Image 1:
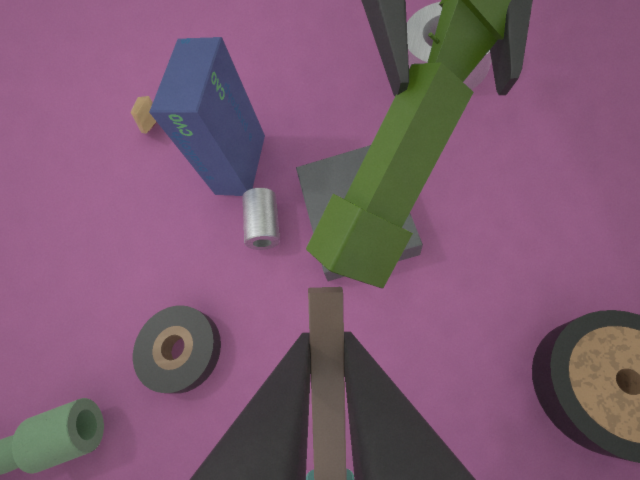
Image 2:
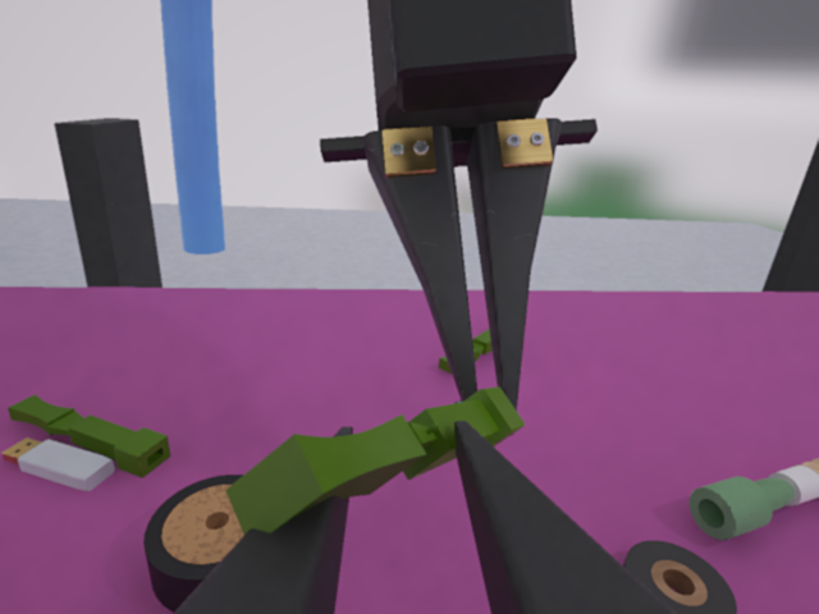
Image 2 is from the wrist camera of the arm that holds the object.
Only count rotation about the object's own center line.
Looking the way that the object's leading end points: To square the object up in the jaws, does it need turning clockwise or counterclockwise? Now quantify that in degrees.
clockwise, 32°
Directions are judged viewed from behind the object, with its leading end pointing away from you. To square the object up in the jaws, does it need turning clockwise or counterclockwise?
clockwise
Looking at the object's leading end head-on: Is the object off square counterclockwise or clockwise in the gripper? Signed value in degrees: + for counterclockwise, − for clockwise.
-32
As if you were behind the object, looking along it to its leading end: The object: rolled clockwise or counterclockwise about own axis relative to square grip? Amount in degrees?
counterclockwise, 32°
